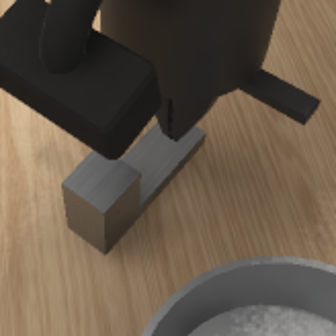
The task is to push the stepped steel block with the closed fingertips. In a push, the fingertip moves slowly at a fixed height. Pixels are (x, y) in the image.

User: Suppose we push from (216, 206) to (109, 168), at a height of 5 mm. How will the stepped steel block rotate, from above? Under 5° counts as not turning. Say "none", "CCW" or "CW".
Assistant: CCW
